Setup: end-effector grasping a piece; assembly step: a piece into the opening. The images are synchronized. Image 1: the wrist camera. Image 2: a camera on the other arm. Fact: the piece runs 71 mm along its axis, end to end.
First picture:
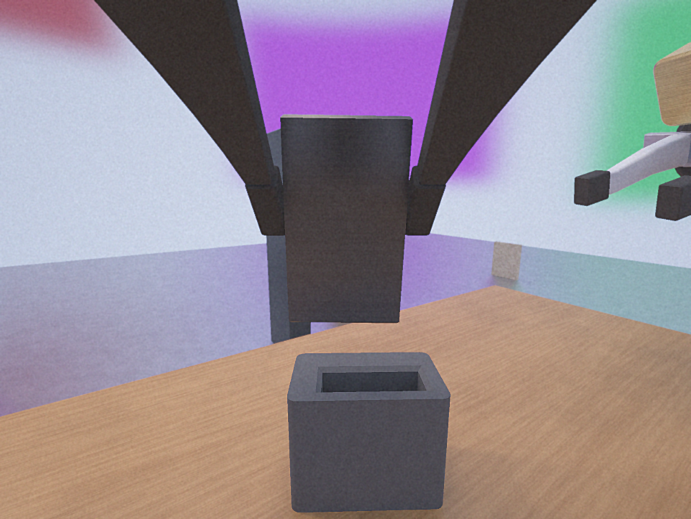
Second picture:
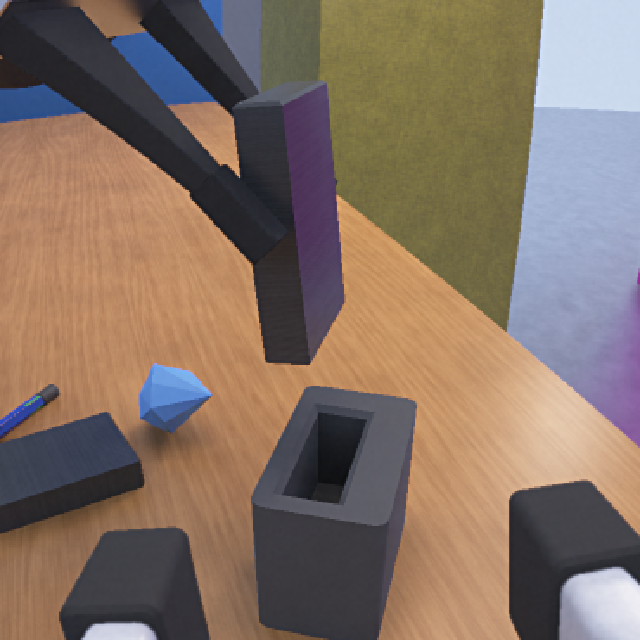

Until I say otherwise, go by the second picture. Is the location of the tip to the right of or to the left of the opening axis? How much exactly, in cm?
Left, 0.62 cm
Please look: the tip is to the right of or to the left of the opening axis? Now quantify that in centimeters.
Left, 0.62 cm
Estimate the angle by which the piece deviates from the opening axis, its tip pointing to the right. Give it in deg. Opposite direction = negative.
6
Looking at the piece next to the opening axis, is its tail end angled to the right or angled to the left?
Left
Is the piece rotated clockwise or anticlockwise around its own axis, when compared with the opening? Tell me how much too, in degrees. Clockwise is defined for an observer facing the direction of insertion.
Clockwise, 1°
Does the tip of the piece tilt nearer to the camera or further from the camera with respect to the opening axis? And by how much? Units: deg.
Nearer, 1°
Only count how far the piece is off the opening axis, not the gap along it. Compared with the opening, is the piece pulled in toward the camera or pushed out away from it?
Pushed out
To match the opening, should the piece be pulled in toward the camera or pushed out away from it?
Pulled in
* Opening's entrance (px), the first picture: (372, 377)
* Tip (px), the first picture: (344, 315)
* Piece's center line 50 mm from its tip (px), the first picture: (345, 184)
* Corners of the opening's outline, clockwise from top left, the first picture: (322, 368), (418, 367), (427, 387), (320, 389)
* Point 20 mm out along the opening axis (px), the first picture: (373, 335)
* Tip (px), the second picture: (308, 332)
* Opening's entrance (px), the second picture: (327, 449)
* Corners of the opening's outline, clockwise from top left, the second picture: (318, 407), (367, 414), (338, 499), (281, 490)
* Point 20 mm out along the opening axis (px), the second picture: (328, 393)
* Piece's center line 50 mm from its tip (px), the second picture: (290, 167)
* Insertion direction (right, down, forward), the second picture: [-0.03, 0.88, 0.48]
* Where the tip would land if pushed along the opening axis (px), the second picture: (307, 422)
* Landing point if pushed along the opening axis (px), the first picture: (344, 390)
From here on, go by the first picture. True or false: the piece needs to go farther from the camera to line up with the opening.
True
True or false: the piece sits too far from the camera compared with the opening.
False
